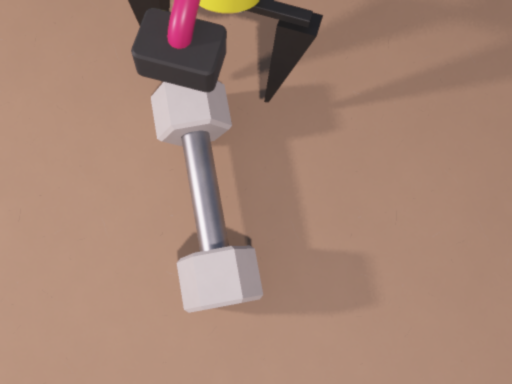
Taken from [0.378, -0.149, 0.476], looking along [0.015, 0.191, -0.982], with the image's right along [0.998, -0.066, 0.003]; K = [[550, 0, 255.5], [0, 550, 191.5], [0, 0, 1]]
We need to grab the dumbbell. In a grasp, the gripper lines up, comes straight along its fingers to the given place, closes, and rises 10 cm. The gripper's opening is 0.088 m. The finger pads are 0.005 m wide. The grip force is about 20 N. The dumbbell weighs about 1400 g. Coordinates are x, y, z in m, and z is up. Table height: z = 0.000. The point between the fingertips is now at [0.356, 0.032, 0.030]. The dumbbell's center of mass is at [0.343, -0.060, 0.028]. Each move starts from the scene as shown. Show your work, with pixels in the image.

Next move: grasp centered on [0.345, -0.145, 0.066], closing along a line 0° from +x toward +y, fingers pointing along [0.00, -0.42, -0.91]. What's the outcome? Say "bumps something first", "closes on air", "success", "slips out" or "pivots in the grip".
Open fingertips: [148, 301] and [268, 293]
Their height above the table: 0.066 m
Way in: clear.
Between the pads: nothing. They close 0.011 m short of it.
Answer: closes on air

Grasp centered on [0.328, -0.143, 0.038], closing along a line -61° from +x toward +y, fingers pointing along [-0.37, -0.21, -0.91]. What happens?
Open fingertips: [161, 248] and [220, 344]
Their height above the table: 0.038 m
Way in: clear.
The fingers overlap it by 0.021 m from their tips.
They meet a corner or a slope.
That's too steep for friction to hold.
Answer: It slips out of the fingers as they lift.
